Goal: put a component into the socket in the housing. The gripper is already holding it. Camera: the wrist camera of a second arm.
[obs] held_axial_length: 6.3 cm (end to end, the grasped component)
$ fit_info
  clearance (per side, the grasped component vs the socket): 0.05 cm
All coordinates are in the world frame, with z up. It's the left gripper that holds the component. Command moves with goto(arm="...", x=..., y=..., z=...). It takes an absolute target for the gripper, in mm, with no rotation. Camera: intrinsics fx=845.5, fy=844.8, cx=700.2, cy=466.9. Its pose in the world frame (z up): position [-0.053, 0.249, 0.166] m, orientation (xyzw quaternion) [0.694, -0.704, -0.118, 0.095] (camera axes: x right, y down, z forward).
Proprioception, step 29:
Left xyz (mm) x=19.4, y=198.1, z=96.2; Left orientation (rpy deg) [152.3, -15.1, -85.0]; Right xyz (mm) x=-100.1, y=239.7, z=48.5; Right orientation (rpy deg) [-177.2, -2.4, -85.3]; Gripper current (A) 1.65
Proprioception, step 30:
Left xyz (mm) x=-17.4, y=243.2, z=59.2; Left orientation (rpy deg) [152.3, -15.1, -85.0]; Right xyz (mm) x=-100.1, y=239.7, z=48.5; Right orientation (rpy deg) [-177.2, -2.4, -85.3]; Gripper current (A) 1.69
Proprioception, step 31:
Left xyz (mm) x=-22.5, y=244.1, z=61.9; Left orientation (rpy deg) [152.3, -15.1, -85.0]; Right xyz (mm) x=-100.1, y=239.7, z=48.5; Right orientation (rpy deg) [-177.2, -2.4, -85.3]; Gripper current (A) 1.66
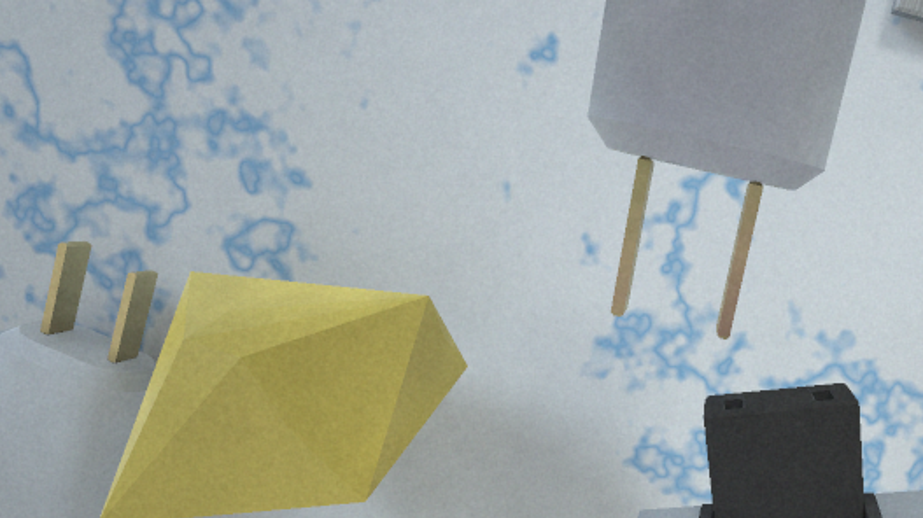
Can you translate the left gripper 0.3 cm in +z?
goto(arm="left", x=-22.5, y=244.1, z=64.9)

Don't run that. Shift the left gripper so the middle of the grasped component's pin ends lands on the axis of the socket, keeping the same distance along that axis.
goto(arm="left", x=-21.5, y=231.4, z=47.2)
